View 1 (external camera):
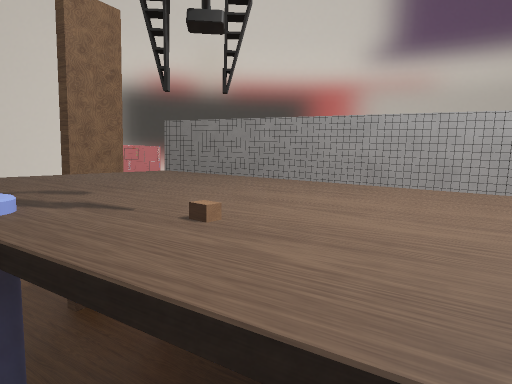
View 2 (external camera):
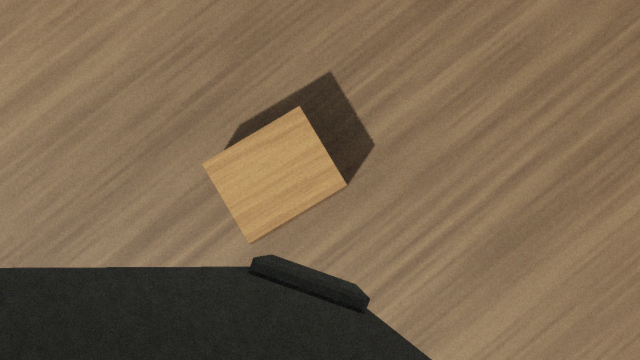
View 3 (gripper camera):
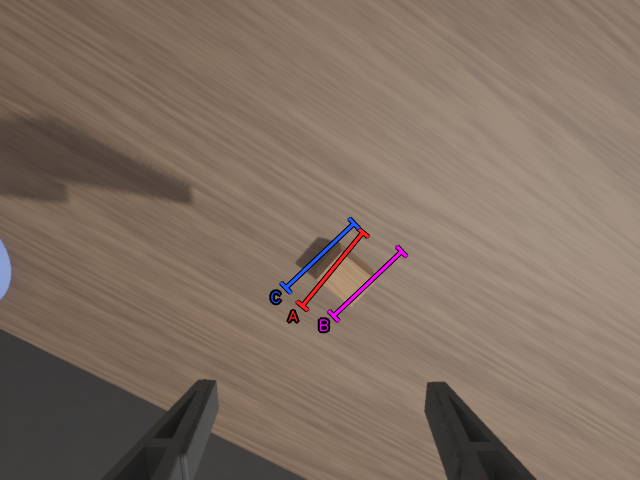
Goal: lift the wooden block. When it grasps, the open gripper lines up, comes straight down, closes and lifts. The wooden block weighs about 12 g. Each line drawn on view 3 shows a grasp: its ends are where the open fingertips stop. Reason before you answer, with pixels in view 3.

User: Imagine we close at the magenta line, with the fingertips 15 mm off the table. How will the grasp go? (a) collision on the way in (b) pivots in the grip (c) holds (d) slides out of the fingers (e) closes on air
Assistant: Open fingertips: (333, 315) and (401, 251)
Way in: clear.
The fingers overlap it by 8 mm from their tips.
Width at the pads: 26 mm
Once gripped, the pads press on it head-on.
Weight: about 12 g
Center of mass: (345, 274), 14 mm horizontally from the middle of where it's gripped
The pads can hold that.
Answer: c
